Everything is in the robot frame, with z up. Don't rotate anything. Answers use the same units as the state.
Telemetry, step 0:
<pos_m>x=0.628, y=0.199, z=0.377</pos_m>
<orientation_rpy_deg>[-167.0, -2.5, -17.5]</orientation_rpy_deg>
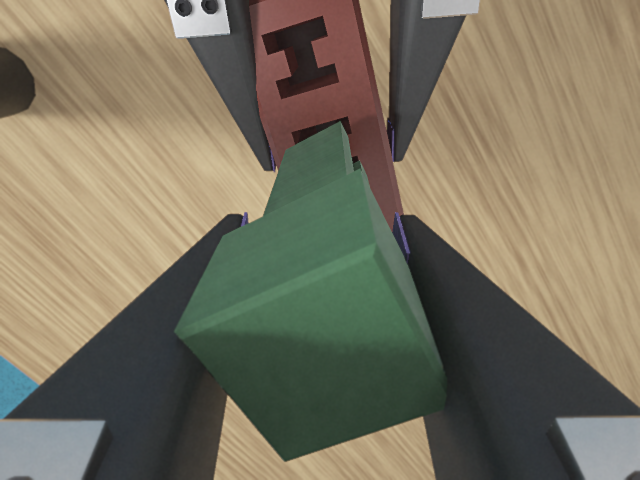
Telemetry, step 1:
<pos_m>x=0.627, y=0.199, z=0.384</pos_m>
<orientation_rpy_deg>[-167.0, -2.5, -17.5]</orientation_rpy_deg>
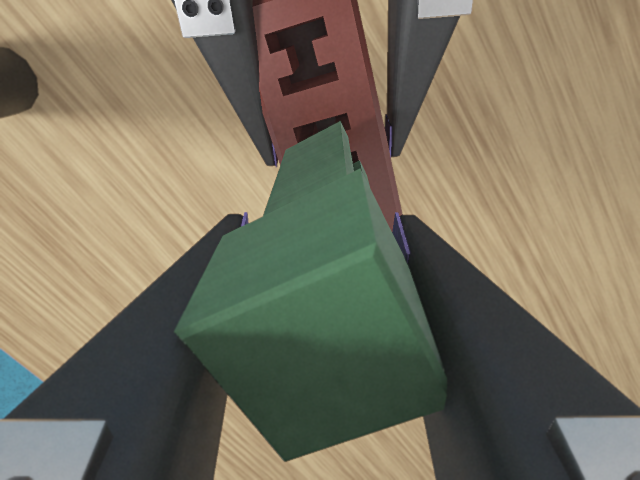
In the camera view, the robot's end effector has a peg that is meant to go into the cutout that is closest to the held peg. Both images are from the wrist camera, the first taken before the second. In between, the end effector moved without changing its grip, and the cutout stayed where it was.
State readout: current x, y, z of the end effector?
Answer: x=0.627, y=0.199, z=0.384
